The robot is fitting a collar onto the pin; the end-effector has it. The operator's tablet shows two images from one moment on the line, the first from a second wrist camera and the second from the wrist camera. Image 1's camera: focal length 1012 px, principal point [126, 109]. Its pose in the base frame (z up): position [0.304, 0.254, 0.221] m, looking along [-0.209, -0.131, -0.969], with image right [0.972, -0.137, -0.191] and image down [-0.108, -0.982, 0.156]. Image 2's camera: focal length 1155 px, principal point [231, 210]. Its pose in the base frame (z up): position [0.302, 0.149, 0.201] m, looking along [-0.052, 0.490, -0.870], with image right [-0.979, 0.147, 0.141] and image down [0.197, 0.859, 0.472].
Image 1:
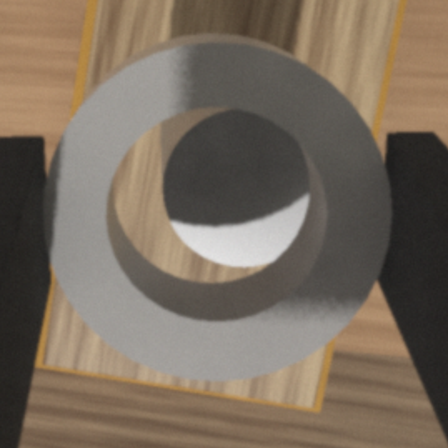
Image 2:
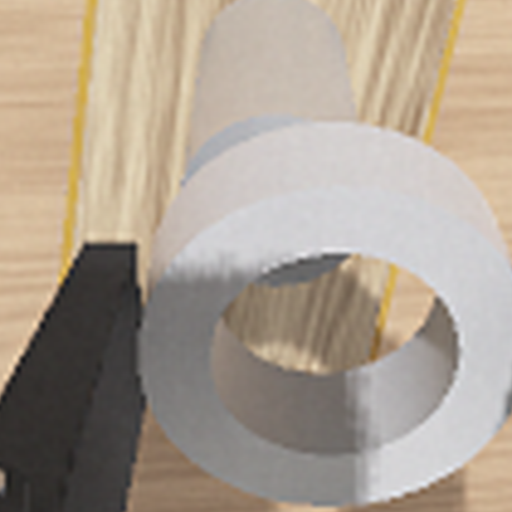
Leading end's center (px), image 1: [211, 188]
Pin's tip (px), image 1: [244, 188]
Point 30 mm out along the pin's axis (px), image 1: [266, 255]
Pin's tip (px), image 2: [275, 203]
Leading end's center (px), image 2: [325, 282]
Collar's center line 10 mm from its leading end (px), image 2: [331, 332]
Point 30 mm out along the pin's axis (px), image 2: [279, 335]
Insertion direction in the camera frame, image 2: [0.02, -0.45, 0.89]
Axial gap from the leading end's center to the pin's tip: 13.2 mm
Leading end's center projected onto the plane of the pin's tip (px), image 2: [320, 229]
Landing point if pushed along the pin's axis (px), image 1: [206, 164]

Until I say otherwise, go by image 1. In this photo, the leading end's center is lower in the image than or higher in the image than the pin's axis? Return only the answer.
Higher

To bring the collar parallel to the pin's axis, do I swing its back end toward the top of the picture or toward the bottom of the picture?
Down

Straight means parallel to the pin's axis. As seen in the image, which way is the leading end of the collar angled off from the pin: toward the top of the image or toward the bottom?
bottom

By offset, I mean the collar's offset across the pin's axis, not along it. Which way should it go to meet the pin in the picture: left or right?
Right

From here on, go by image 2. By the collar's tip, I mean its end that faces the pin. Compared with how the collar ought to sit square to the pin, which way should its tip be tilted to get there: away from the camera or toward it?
Away from the camera

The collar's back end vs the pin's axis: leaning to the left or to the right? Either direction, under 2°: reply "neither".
neither
